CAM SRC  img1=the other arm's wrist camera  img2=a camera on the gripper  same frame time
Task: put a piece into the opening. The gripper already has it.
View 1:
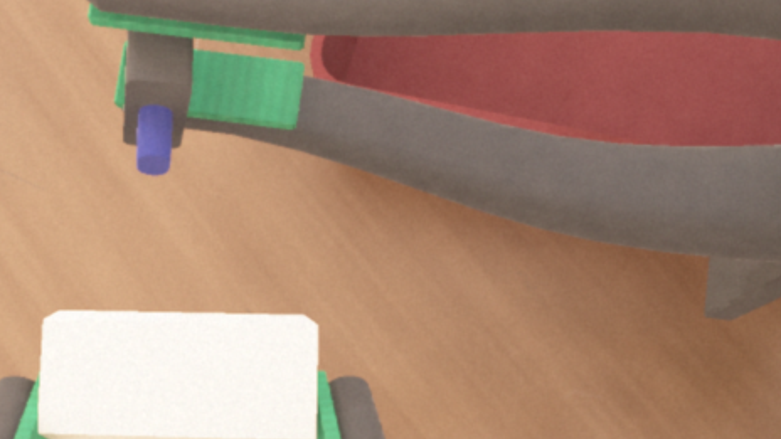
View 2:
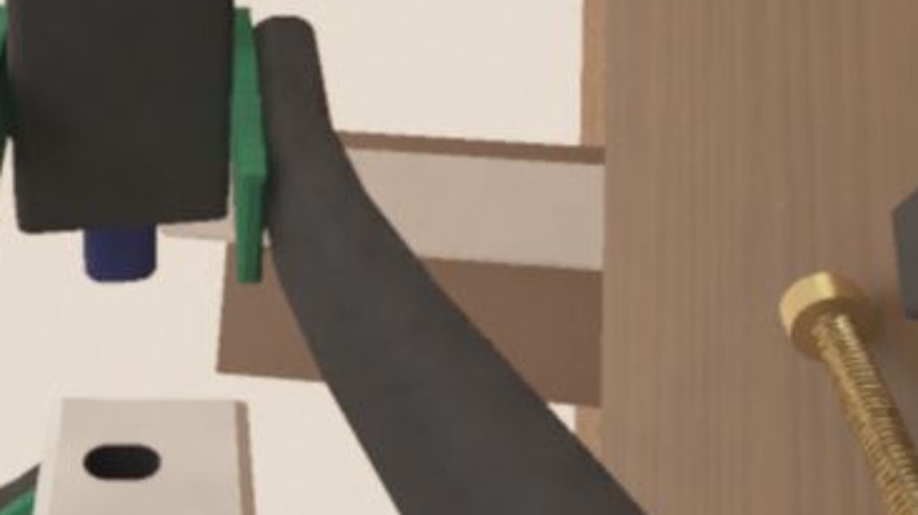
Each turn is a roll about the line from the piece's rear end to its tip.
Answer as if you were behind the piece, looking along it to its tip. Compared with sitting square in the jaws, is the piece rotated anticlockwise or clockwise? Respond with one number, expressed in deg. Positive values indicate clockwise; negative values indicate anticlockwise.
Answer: -9.7
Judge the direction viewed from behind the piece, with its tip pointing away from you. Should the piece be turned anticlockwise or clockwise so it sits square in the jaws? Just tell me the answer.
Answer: Clockwise
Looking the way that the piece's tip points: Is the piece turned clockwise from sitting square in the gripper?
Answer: No
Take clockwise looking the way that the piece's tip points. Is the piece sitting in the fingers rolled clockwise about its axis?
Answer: No
